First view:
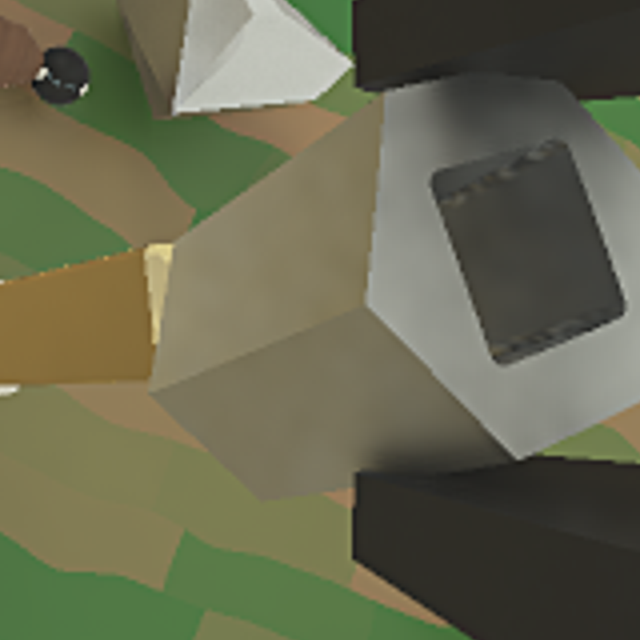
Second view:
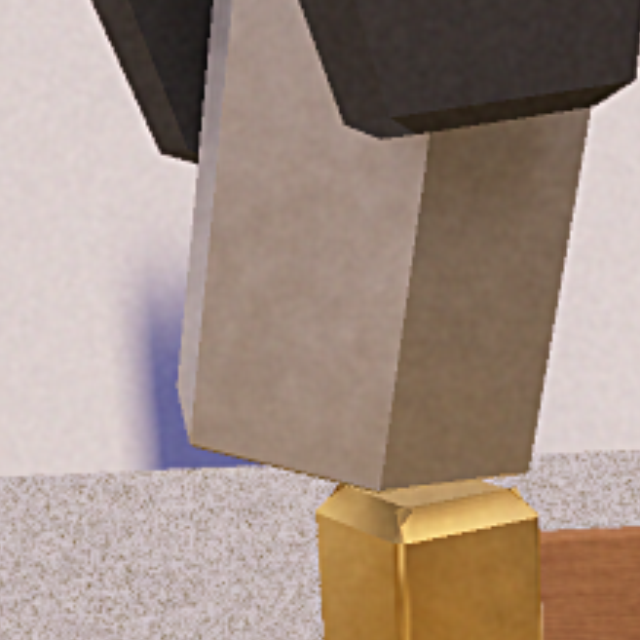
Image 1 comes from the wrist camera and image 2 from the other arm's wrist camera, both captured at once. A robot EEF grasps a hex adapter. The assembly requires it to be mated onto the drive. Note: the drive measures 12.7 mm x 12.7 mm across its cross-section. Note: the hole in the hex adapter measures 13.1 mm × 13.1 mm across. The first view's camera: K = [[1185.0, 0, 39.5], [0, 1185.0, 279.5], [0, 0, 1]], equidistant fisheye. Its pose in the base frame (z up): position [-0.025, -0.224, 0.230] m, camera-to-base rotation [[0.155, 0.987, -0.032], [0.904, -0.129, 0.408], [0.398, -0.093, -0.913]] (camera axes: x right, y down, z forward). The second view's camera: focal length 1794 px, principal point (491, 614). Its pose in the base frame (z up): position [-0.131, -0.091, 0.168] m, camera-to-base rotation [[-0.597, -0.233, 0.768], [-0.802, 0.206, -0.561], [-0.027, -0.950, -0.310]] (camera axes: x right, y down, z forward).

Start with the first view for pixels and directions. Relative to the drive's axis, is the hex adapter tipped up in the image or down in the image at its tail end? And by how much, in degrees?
9° up
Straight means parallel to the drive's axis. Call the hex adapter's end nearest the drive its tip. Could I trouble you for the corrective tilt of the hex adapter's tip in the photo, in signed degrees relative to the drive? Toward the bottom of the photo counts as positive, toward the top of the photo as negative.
-9°
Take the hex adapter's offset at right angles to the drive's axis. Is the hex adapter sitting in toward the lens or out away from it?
out
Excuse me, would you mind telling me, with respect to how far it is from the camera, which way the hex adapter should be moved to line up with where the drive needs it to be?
Nearer the camera
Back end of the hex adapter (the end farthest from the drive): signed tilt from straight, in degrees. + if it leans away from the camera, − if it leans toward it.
-7°
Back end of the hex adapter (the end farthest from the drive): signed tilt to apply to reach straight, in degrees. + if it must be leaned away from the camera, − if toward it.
7°
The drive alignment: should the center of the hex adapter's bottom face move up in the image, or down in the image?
Up
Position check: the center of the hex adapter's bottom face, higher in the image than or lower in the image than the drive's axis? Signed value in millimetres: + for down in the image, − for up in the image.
4.6
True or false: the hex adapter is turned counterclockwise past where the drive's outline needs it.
True
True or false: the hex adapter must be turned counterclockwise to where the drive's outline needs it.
False
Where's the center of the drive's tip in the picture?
(220, 306)
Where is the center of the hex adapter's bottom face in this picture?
(282, 349)
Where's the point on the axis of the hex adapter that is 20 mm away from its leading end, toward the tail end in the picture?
(398, 302)
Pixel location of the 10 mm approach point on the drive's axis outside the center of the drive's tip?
(282, 297)
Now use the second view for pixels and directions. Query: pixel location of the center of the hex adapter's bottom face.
(348, 432)
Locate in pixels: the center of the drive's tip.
(425, 486)
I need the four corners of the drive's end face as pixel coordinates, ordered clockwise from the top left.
(329, 484), (446, 463), (523, 488), (401, 512)
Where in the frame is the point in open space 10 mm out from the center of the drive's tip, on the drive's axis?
(420, 353)
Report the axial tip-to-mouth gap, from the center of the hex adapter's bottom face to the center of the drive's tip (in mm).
3.9
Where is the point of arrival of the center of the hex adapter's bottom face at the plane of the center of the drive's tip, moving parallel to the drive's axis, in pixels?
(351, 483)
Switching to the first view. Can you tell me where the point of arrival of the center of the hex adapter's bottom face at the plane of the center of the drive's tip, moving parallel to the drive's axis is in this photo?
(258, 351)
